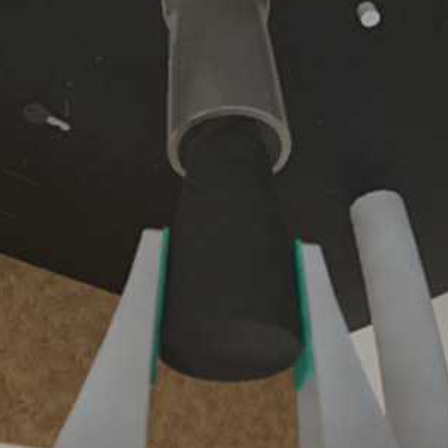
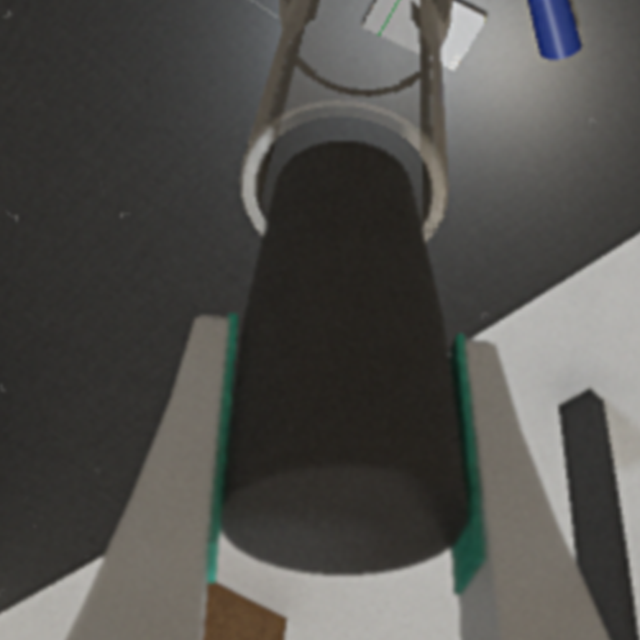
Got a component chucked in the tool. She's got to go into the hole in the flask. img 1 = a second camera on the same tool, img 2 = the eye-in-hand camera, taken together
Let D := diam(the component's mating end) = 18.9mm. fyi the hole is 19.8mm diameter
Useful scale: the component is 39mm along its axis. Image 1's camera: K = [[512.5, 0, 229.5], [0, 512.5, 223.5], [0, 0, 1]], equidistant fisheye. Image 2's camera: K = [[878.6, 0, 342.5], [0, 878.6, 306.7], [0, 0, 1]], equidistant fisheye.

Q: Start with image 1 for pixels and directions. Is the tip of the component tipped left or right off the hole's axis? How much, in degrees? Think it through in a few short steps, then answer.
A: Tip at (229, 160)
30 mm back along its center line: (229, 298)
If it were straight, that would be at (243, 308)
The difference has a component of 12.1 px left
At about 6.61 px/mm, that's 12.1 / 6.61 = 1.8 mm
Its back end leans asin(1.8 / 30) = 3° that way, so its tip points right
So: 3 degrees right
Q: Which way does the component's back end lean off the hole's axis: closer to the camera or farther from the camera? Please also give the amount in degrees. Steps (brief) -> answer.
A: If it were straight, the component would be seen about 49° from end-on
It's seen about 42° from end-on
Its back end leans 49 - 42 = 7° closer to the camera, so its tip points farther from the camera
So: 7 degrees closer
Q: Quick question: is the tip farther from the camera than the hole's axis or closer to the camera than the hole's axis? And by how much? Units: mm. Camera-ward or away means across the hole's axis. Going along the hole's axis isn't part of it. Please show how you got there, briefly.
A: Image 1: tip at (229, 160), hole at (229, 152)
Image 2: tip at (343, 193), hole at (343, 193)
Let g be the gap along the axis, d the offset away from image 1's camera, and s the offset to the right in image 1
s ≈ -0.1 mm
In image 1 it looks 1.4 mm out along the axis: 0.75 g + 0.66 d = 1.4
In image 2 it looks 0.0 mm out along the axis: 0.58 g - 0.8 d + 0.13 s = 0.0
Solving: g = 1.1 mm, d = 0.8 mm
So: 0.8 mm farther
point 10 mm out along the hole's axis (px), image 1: (233, 195)
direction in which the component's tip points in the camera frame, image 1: [0.00, -0.76, 0.65]
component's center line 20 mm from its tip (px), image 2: (343, 339)
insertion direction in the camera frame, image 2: [0.07, -0.68, 0.73]
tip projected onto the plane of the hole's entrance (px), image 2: (344, 187)
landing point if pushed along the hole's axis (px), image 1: (229, 155)
